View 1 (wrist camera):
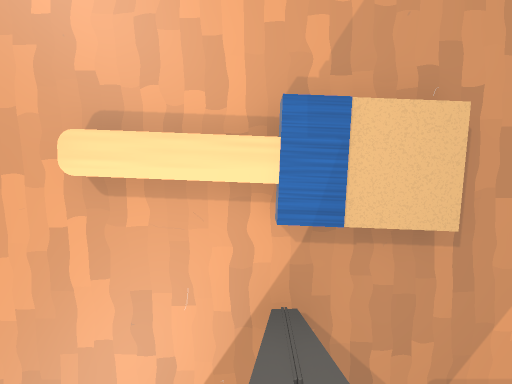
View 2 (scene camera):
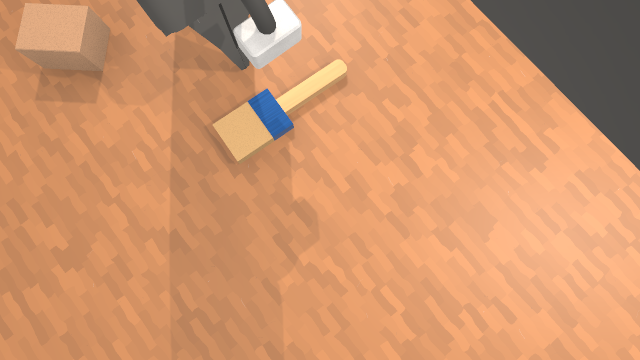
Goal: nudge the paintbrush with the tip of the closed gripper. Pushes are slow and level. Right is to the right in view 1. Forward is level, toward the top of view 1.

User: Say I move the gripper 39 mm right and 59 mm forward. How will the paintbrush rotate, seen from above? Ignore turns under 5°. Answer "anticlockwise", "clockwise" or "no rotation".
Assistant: anticlockwise
